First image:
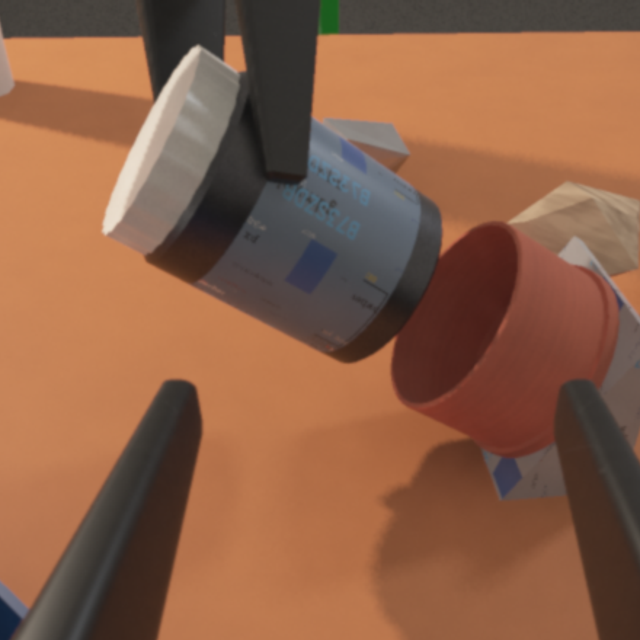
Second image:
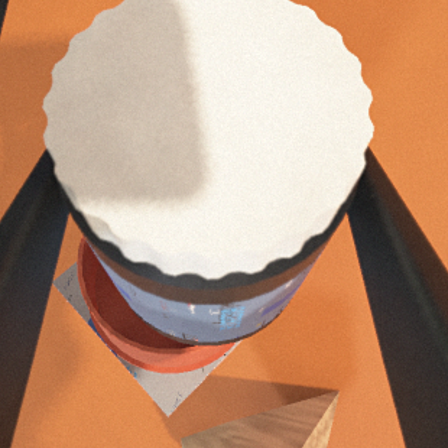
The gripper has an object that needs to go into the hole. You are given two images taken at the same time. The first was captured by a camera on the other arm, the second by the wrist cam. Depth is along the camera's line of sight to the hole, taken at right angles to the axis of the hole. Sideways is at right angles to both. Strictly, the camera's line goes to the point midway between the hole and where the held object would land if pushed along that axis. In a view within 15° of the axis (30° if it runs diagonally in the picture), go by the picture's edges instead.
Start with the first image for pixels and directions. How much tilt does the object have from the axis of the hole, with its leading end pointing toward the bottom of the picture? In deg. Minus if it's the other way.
2
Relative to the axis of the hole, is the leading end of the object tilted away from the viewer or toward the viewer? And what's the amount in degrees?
away, 3 degrees
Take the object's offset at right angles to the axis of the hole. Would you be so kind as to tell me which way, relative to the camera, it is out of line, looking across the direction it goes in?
Away from the camera
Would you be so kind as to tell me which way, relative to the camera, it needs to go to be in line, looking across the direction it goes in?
Toward the camera
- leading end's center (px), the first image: (385, 282)
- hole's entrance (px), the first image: (450, 313)
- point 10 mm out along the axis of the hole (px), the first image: (426, 300)
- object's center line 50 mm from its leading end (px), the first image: (258, 206)
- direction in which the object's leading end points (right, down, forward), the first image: [0.78, 0.37, 0.50]
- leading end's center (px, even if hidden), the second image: (208, 248)
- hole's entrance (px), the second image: (172, 256)
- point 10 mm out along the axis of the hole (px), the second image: (172, 247)
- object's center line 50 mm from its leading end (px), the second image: (208, 184)
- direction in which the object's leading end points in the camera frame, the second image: [0.00, 0.44, 0.90]
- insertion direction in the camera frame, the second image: [-0.06, 0.45, 0.89]
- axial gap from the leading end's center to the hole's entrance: 21.0 mm
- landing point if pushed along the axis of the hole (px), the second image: (204, 267)
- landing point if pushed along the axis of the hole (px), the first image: (433, 309)
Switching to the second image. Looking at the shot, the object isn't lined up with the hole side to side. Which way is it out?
Right
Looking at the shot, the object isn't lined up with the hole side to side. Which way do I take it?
Left
